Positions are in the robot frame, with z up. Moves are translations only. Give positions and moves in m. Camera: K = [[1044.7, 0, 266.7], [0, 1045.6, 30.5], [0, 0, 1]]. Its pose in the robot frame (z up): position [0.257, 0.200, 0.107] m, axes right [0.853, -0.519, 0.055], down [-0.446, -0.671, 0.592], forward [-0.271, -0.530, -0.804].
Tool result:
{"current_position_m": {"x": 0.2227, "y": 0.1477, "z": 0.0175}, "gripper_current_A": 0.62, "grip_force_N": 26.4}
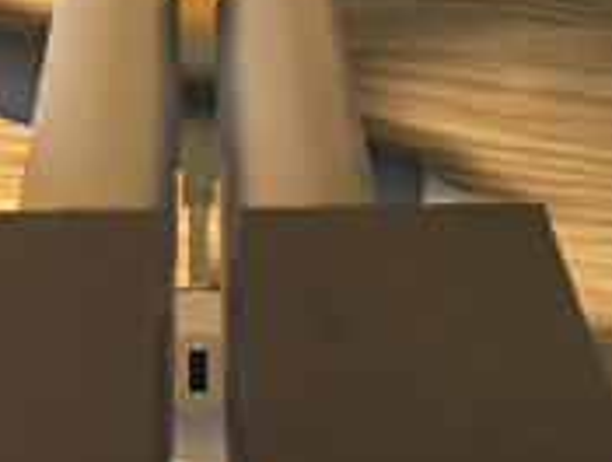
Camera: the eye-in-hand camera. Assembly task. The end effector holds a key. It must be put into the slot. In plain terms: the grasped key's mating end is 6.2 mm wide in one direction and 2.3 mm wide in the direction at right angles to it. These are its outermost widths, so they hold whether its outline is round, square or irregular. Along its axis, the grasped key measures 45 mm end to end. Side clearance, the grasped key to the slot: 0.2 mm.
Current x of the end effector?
0.2227 m

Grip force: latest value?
26.4 N

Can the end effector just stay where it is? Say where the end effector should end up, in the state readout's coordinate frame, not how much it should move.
{"x": 0.2227, "y": 0.1477, "z": 0.0175}
